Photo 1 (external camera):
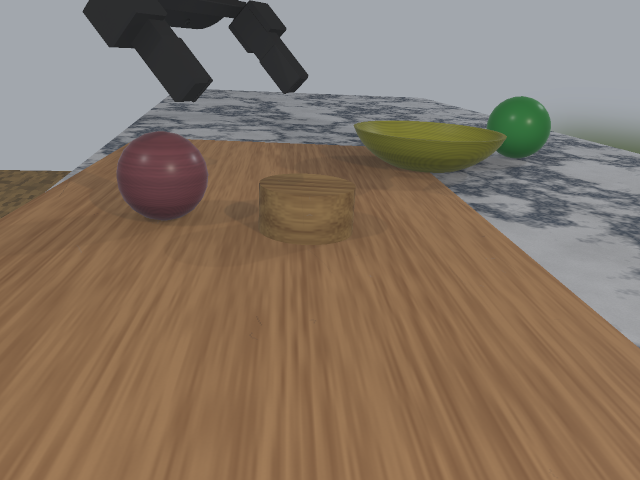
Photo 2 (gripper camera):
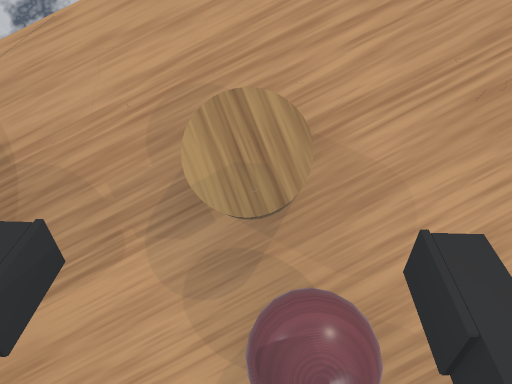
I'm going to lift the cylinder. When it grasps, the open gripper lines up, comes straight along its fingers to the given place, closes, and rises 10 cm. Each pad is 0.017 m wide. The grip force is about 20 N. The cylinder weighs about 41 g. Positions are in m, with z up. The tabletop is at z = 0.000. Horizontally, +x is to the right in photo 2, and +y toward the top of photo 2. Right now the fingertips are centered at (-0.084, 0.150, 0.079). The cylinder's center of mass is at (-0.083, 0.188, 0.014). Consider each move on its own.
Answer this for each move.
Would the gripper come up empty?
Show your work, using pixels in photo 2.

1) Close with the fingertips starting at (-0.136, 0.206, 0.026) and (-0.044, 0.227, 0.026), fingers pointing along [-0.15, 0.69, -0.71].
Open fingertips: (127, 111) and (336, 63)
Their height above the table: 0.026 m
Way in: clear.
The fingers overlap it by 0.011 m from their tips.
They meet a corner or a slope.
That's too steep for friction to hold.
Answer: Yes.

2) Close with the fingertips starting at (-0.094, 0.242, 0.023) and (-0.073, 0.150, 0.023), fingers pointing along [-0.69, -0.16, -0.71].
Open fingertips: (224, 36) and (272, 239)
Their height above the table: 0.023 m
Way in: clear.
The fingers overlap it by 0.016 m from their tips.
Width at the pads: 0.056 m
Once gripped, the pads press on it head-on.
Weight: about 41 g
Center of mass: (248, 157)
The pads can hold that.
Answer: No.

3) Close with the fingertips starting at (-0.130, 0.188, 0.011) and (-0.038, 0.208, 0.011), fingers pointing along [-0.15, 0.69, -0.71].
Open fingertips: (150, 159) and (343, 115)
Their height above the table: 0.011 m
Way in: clear.
The fingers overlap it by 0.032 m from their tips.
Width at the pads: 0.055 m
Once gripped, the pads press on it head-on.
Weight: about 41 g
Center of mass: (248, 157)
The pads can hold that.
Answer: No.

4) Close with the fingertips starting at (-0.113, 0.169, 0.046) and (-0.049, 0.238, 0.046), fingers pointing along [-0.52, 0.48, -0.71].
Open fingertips: (161, 189) and (332, 9)
Their height above the table: 0.046 m
Way in: clear.
Between the pads: nothing. They close 0.018 m to the side of it.
Answer: Yes.

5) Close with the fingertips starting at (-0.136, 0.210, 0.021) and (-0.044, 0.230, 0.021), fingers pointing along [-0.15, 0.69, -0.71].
Open fingertips: (131, 107) and (334, 61)
Their height above the table: 0.021 m
Way in: clear.
The fingers overlap it by 0.018 m from their tips.
They meet a corner or a slope.
That's too steep for friction to hold.
Answer: Yes.

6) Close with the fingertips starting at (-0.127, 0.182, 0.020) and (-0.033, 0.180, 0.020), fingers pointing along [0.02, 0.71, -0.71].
Open fingertips: (149, 167) and (362, 172)
Their height above the table: 0.020 m
Way in: clear.
The fingers overlap it by 0.019 m from their tips.
Width at the pads: 0.055 m
Once gripped, the pads press on it about 5° from head-on.
Weight: about 41 g
Center of mass: (248, 157)
The pads can hold that.
Answer: No.

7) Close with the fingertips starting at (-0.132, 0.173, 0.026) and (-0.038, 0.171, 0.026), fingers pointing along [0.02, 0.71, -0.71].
Open fingertips: (131, 186) and (354, 191)
Their height above the table: 0.026 m
Way in: clear.
The fingers overlap it by 0.010 m from their tips.
They meet a corner or a slope.
That's too steep for friction to hold.
Answer: Yes.
